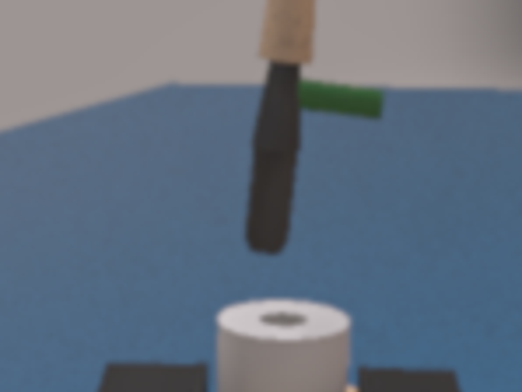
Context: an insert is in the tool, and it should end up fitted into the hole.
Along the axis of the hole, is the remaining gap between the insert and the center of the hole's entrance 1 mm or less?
No
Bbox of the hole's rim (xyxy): [258, 312, 309, 326]

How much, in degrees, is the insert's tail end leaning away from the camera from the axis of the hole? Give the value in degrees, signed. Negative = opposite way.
3
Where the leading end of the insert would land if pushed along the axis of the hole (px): (264,315)
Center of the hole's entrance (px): (284,319)
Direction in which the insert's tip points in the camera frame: [-0.13, 0.96, 0.26]

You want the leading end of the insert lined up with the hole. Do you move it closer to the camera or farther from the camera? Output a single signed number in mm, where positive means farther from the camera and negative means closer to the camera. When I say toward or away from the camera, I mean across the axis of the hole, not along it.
-1
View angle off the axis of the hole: 73°
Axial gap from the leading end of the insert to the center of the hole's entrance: 8 mm

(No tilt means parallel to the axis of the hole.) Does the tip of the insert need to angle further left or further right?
Further right

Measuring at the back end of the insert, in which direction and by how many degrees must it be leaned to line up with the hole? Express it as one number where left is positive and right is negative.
+5°
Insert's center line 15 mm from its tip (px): (278,122)
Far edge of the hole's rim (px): (284,312)
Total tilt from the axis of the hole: 6°
